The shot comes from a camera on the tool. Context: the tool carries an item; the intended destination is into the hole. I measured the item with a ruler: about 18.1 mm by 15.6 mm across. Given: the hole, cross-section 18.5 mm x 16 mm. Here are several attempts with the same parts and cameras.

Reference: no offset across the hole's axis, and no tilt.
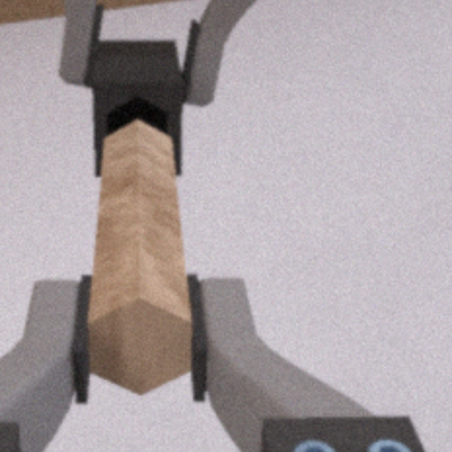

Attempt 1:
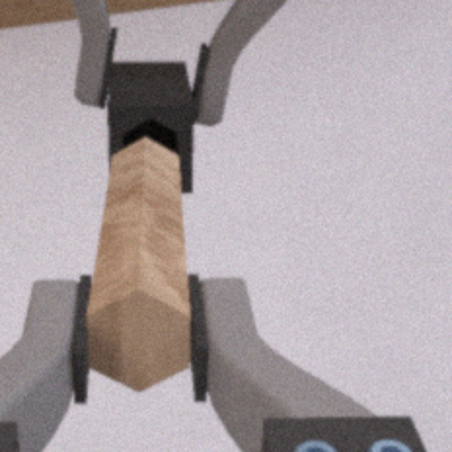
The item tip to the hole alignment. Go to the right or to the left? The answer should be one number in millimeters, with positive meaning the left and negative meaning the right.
-2
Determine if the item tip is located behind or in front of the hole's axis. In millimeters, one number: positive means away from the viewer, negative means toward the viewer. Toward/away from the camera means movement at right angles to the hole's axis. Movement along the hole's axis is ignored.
-4
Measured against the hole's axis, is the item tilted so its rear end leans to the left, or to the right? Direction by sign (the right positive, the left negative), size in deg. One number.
-1
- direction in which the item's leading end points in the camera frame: [0.00, -0.39, 0.92]
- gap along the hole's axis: 25 mm

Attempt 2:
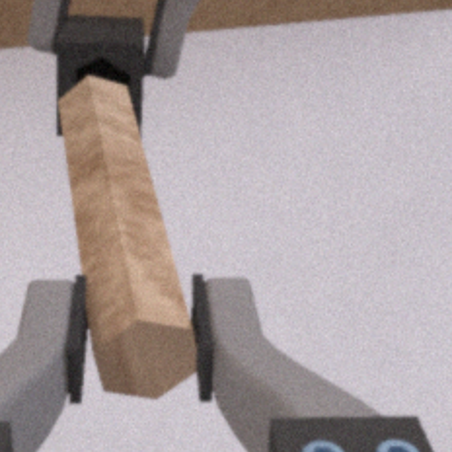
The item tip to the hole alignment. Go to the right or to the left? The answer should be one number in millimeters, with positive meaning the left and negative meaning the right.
0
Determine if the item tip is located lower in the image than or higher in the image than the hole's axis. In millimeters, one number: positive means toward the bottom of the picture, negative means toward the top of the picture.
-3
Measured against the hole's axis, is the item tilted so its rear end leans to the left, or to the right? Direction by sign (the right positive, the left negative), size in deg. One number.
7
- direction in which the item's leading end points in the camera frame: [-0.15, -0.60, 0.79]
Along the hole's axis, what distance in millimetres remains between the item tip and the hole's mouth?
Hard to tell from nearly end-on: roughly 11 to 35 mm. A side view would settle it.

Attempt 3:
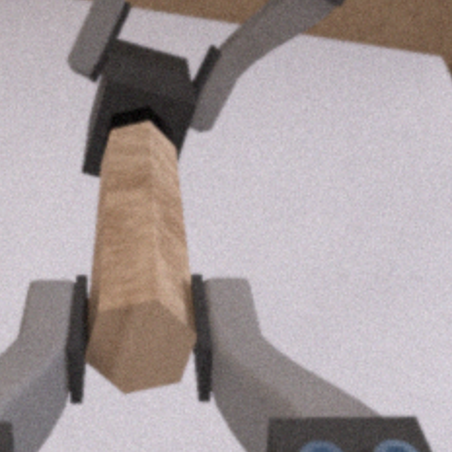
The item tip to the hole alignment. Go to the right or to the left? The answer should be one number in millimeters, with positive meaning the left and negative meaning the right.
0
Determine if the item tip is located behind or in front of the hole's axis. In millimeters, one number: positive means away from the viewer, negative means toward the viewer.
0
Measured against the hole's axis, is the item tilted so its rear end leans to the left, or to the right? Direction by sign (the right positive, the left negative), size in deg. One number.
0
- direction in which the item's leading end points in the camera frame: [-0.02, -0.45, 0.89]
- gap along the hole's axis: 12 mm
